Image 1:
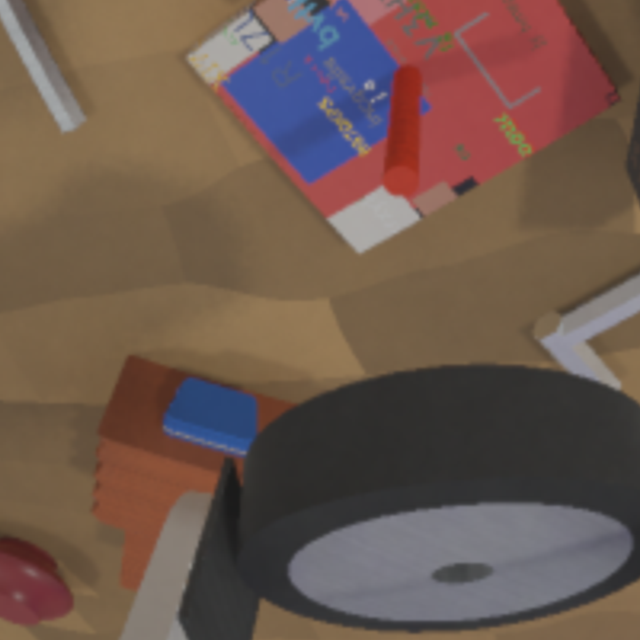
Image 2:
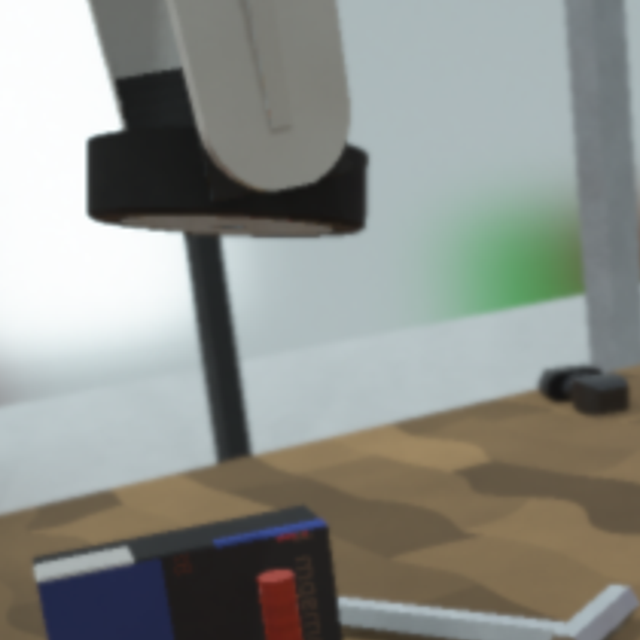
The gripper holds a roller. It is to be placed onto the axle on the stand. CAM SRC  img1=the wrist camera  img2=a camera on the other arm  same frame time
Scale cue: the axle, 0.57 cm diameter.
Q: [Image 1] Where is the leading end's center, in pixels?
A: (452, 473)
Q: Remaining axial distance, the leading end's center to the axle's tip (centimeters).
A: 5.47 cm
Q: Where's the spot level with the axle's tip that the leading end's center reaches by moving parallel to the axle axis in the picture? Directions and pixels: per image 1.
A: (444, 193)
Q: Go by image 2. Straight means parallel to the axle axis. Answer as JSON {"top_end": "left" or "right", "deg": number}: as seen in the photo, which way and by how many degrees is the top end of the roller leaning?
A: {"top_end": "right", "deg": 9}
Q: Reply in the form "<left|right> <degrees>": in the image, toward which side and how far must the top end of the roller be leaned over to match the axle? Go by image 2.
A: left 9
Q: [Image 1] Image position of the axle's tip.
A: (400, 182)
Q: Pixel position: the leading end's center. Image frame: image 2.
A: (227, 226)
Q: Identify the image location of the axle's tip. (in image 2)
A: (275, 575)
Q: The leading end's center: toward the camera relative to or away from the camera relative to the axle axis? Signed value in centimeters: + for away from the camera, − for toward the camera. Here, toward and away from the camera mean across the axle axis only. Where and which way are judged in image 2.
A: +0.72
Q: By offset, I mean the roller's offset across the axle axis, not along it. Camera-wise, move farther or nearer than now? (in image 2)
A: Nearer
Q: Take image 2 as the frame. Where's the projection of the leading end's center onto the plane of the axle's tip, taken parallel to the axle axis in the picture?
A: (274, 562)
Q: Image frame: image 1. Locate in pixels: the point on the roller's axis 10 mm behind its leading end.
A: (461, 559)
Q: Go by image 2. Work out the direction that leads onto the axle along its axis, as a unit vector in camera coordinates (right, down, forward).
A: [0.11, 0.96, 0.25]
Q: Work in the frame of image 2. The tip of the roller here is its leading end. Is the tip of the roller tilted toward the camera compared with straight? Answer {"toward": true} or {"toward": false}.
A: {"toward": true}
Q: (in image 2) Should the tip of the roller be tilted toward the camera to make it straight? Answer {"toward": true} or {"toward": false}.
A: {"toward": false}
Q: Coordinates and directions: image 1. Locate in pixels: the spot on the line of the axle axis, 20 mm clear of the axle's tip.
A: (395, 260)
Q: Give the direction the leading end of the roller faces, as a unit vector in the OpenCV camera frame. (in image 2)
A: [-0.03, 0.99, 0.13]
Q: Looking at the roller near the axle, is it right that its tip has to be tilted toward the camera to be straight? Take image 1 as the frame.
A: No
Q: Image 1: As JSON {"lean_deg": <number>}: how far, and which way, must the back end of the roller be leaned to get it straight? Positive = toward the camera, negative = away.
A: {"lean_deg": 10}
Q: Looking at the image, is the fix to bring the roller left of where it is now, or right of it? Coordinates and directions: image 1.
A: The fix is to bring it left.
